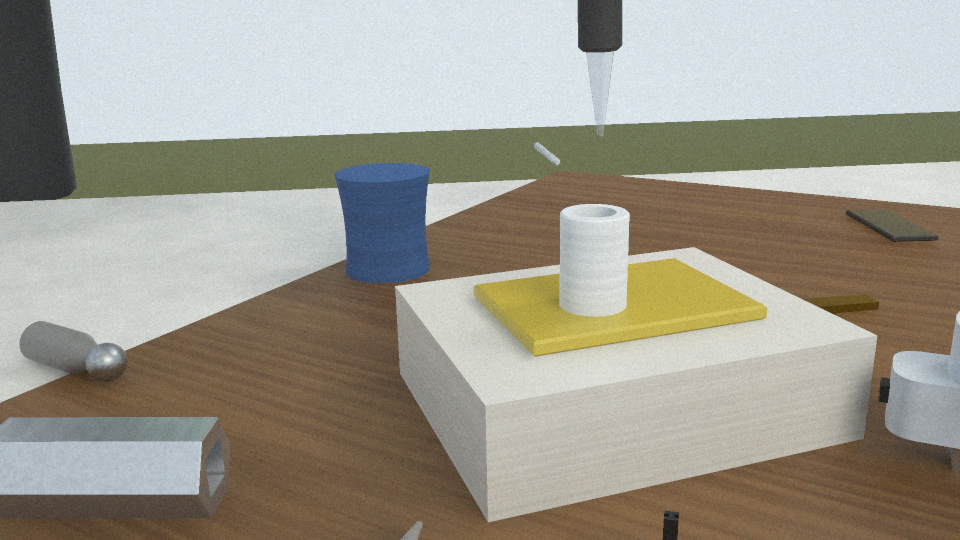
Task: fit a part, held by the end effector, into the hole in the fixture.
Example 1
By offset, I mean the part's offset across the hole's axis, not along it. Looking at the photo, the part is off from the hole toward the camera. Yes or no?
No
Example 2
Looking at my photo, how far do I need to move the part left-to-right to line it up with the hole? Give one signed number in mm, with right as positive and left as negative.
-1.0 mm
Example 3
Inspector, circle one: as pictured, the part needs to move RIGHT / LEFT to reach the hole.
Left
